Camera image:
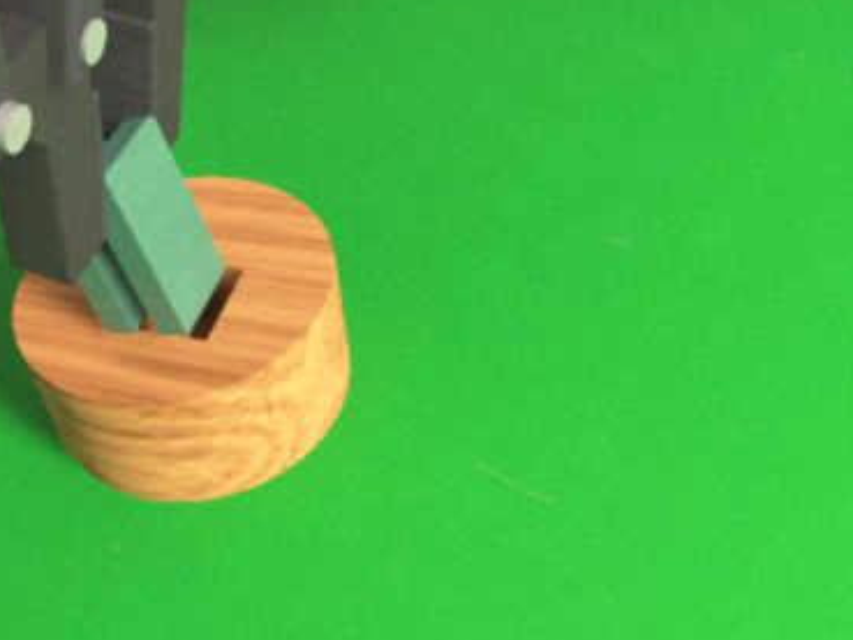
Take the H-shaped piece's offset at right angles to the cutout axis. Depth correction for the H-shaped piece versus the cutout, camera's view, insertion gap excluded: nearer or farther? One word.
farther
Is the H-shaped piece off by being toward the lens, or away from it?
Toward the lens, 2.1 mm.
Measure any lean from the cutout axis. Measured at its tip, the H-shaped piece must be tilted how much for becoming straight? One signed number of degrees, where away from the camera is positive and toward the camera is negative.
+7°
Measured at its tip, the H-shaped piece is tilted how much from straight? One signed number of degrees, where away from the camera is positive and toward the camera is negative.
-7°
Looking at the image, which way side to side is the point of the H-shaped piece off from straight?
Right
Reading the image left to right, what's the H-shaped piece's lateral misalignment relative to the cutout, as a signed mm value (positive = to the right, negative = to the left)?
-1.9 mm
